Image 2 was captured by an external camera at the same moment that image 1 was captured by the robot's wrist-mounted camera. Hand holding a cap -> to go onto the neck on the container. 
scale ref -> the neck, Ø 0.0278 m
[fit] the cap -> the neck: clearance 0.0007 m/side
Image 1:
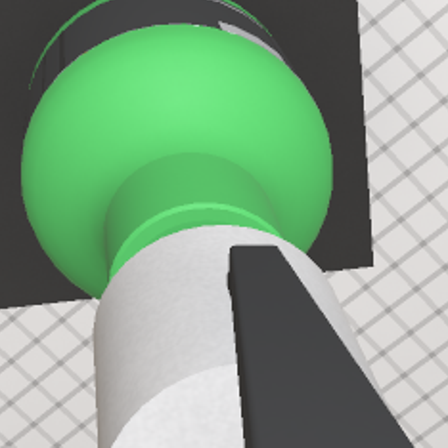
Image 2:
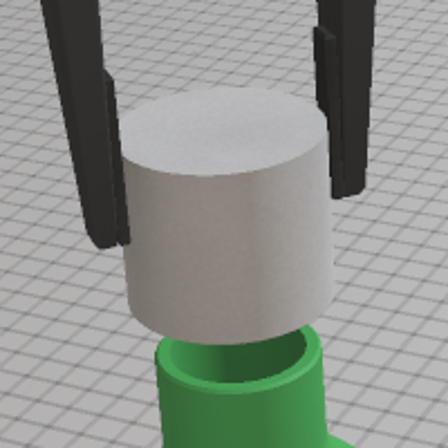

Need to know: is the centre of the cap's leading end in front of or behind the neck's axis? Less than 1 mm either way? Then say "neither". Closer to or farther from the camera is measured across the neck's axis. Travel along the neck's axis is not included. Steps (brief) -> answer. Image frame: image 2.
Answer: Image 2: leading end at (231, 294), neck at (238, 347)
Image 1: leading end at (216, 335), neck at (203, 290)
Let g be the gap along the axis, d the offset away from image 2's camera, and s the offset to the right in image 2
s ≈ -0.3 mm
In image 2 it looks 8.7 mm out along the axis: 0.87 g + 0.5 d = 8.7
In image 1 it looks 0.3 mm across the axis (right is positive): -0.86 d + 0.51 s = 0.3
Solving: g = 10.3 mm, d = -0.5 mm
Answer: neither
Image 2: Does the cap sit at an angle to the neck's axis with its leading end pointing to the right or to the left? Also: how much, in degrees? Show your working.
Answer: Leading end at (231, 294)
20 mm back along its center line: (223, 183)
If it were straight, that would be at (223, 183)
The difference has a component of 0.7 px to the right
At about 6.31 px/mm, that's 0.7 / 6.31 = 0.1 mm
Its back end leans asin(0.1 / 20) = 0° that way
Answer: 0 deg
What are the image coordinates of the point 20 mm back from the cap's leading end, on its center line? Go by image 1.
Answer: (241, 436)
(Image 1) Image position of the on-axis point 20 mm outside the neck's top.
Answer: (224, 377)
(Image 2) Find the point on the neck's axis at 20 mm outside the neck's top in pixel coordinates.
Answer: (229, 240)
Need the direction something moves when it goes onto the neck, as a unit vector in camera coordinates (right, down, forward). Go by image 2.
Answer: [0.05, 0.89, 0.45]
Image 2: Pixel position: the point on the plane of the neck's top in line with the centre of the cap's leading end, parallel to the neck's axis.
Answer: (236, 349)
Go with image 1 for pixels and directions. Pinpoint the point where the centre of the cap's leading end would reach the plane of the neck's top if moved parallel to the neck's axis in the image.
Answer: (206, 293)
